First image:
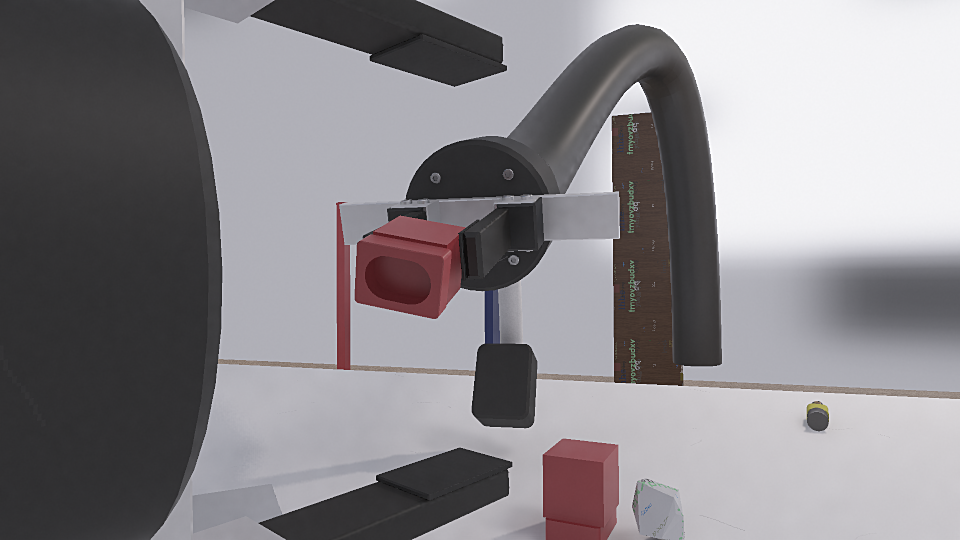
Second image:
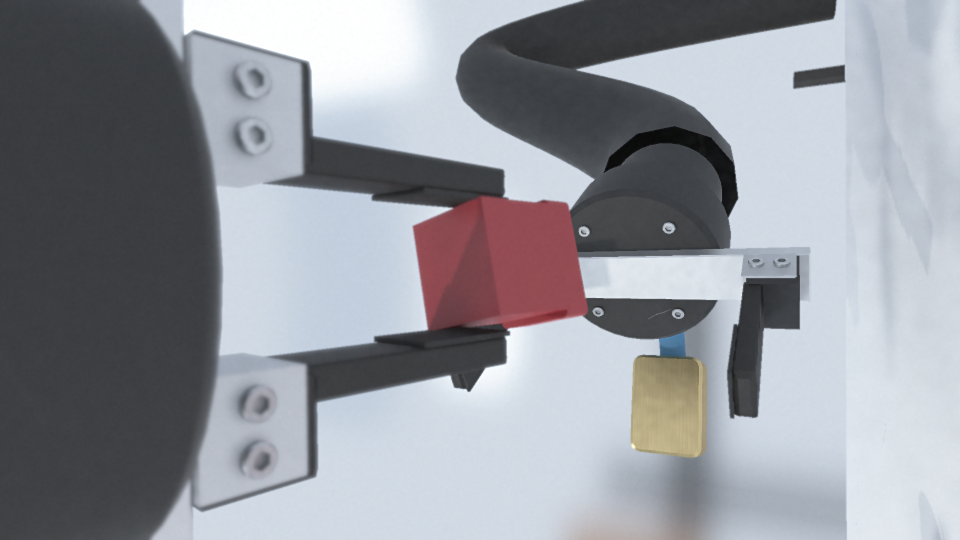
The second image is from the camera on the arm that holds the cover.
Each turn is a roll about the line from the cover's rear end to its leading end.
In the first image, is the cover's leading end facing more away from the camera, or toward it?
toward

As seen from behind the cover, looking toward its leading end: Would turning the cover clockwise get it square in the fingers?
yes

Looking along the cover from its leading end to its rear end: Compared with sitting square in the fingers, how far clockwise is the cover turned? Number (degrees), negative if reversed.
12
